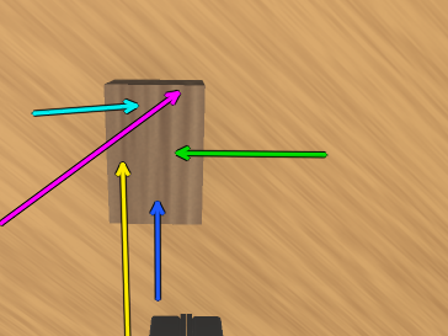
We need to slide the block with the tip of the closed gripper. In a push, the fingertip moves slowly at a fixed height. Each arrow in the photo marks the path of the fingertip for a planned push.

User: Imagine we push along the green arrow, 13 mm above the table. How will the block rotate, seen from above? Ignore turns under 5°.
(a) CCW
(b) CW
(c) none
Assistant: c
